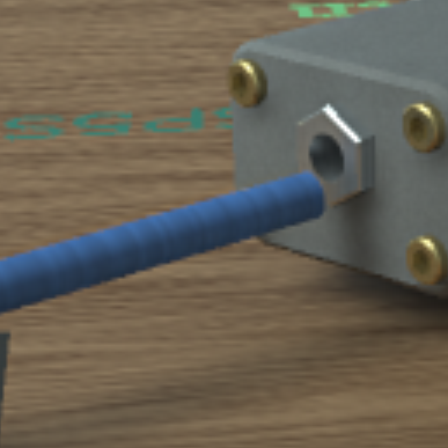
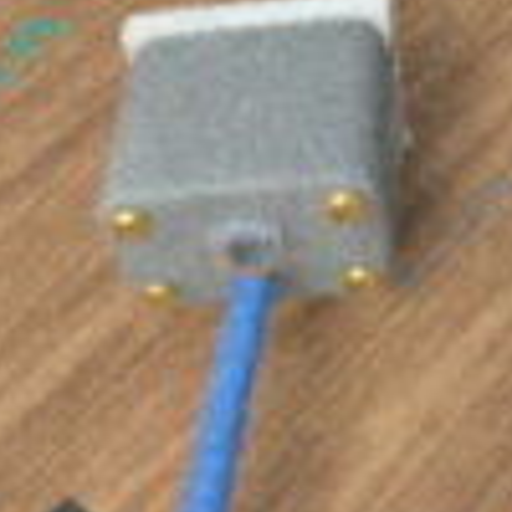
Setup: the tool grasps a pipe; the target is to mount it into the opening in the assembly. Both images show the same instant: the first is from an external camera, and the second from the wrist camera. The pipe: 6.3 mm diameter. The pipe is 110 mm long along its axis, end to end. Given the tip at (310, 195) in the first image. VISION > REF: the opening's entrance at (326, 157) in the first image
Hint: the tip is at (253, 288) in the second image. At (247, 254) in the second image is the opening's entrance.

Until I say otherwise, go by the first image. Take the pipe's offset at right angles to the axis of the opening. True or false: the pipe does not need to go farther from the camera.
True

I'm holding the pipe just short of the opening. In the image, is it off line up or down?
down

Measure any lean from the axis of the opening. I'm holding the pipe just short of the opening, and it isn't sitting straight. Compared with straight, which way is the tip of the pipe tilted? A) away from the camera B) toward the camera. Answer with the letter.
B

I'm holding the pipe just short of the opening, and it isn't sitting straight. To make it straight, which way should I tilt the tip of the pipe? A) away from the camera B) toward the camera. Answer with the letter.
A

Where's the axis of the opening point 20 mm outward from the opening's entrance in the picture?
(210, 193)

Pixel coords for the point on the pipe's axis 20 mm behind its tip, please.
(181, 233)

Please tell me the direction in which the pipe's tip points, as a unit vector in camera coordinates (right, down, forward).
[0.73, -0.23, 0.64]

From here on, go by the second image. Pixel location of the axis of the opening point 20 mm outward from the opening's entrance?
(235, 363)

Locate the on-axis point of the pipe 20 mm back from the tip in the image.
(227, 401)

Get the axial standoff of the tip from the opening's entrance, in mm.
3.4

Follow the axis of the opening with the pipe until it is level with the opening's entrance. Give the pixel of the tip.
(254, 270)

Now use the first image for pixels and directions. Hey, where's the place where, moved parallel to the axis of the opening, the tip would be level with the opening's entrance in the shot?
(329, 189)

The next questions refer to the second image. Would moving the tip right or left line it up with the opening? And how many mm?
1.5 mm left

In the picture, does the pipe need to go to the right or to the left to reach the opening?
It needs to go to the left.

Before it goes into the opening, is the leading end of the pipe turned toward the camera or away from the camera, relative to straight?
toward

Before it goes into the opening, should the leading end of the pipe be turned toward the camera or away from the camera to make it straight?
away
